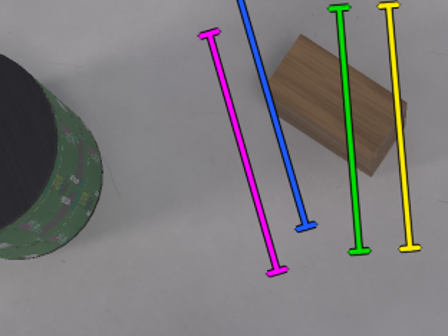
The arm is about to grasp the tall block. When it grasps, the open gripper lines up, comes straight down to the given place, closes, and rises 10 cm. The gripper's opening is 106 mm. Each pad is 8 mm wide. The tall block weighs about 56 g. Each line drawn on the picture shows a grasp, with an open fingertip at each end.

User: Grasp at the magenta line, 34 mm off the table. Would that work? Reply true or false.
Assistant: false
